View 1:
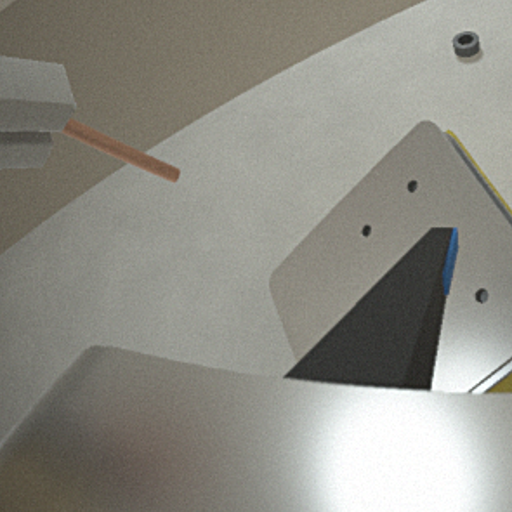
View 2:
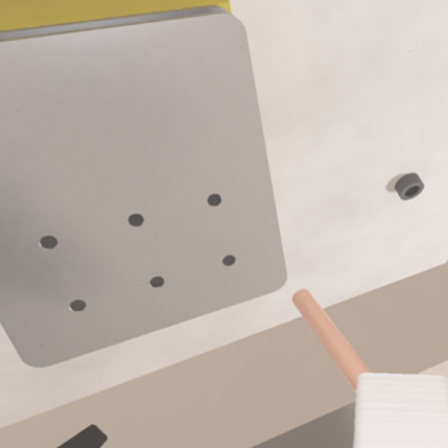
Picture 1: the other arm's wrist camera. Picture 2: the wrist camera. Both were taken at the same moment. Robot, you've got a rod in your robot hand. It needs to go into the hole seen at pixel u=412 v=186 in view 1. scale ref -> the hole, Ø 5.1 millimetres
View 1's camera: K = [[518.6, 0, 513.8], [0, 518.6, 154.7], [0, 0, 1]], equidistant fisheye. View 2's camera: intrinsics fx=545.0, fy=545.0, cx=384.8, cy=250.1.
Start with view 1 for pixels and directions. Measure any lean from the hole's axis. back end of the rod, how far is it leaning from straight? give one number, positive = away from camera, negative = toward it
+2°
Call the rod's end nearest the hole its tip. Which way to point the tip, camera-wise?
Away from the camera.
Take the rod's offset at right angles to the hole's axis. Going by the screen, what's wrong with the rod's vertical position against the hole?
It's low
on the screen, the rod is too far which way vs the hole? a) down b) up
a
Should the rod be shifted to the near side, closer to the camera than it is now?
Yes
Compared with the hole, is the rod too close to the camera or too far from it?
Too far
